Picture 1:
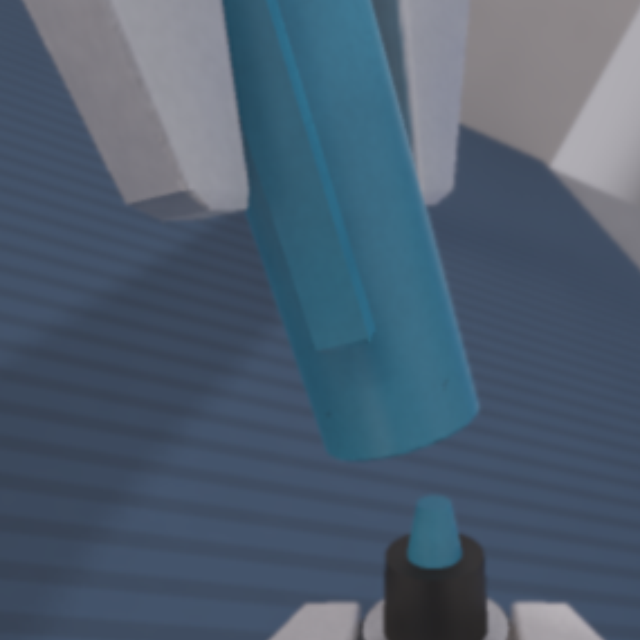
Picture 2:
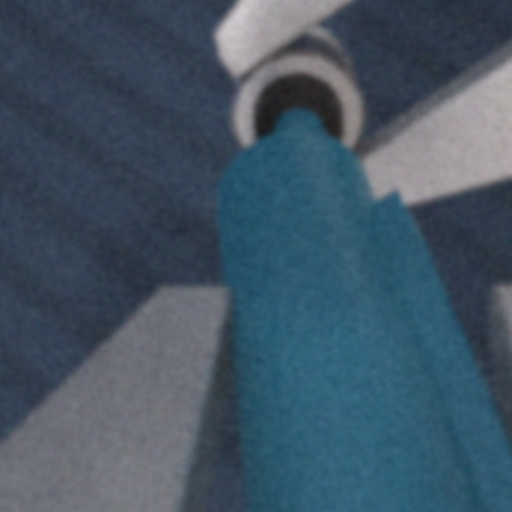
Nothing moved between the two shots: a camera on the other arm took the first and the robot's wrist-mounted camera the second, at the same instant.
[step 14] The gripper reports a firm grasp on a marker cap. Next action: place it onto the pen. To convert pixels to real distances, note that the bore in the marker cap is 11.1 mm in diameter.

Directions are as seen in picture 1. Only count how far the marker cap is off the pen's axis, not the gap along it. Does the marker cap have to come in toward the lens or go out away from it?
in
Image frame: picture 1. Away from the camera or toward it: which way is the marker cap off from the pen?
away
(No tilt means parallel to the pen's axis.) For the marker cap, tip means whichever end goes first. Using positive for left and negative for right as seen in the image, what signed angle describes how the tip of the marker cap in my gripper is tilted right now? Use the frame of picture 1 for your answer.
-14°
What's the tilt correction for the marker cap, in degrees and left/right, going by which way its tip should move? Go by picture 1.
14° left
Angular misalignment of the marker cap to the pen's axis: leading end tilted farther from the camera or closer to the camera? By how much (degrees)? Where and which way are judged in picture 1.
Closer, 3 degrees
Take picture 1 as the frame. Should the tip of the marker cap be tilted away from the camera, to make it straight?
Yes
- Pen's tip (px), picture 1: (433, 502)
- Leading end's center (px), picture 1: (403, 428)
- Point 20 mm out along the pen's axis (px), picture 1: (430, 284)
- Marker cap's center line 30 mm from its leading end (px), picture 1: (299, 86)
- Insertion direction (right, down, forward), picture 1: [0.01, 0.93, 0.37]
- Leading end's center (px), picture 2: (293, 197)
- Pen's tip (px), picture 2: (300, 143)
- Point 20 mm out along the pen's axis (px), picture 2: (303, 197)
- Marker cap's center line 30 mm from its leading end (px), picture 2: (344, 409)
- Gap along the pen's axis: 6.2 mm
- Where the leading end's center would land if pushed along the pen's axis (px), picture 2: (293, 181)
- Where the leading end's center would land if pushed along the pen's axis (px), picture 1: (404, 489)
